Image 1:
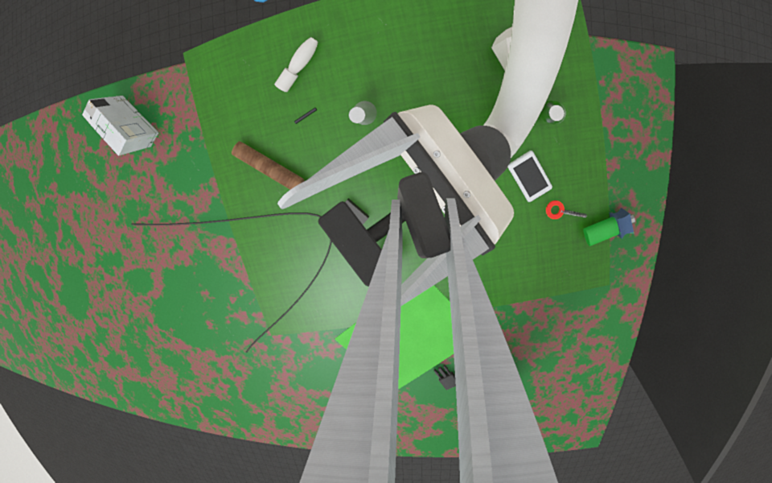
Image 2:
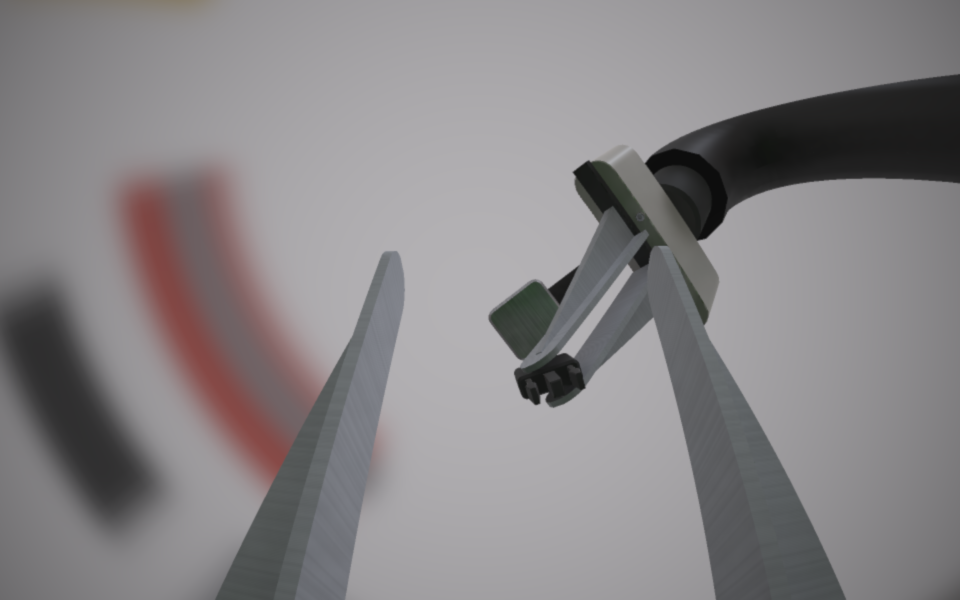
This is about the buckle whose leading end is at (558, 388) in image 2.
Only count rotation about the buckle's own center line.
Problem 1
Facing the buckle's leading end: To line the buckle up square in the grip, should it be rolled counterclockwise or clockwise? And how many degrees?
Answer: 19° counterclockwise
